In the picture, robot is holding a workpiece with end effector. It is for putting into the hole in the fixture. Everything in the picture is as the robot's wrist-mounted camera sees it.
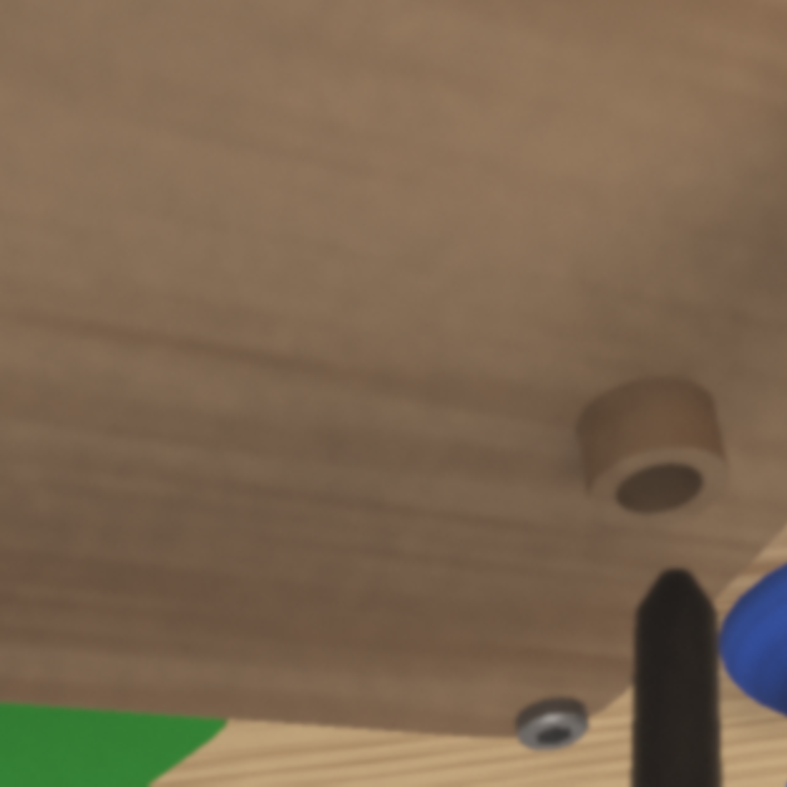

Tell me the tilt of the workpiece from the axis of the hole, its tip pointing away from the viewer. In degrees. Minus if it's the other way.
19

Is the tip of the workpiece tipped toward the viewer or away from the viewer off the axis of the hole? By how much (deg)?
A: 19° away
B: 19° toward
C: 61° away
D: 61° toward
A

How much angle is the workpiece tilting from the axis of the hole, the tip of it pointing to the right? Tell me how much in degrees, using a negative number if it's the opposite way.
8

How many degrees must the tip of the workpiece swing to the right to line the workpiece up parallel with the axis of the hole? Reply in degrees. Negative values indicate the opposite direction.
-8

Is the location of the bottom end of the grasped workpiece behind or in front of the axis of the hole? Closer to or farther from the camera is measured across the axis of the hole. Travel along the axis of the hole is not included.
behind

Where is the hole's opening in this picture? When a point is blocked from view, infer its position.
(659, 488)

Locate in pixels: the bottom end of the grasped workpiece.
(676, 583)

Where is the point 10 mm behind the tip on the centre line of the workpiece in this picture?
(676, 703)

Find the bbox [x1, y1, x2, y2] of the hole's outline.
[615, 463, 703, 513]

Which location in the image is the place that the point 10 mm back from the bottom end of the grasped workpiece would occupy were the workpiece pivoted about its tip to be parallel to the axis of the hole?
(706, 732)

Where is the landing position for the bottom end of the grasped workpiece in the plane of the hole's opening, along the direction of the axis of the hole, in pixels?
(662, 517)
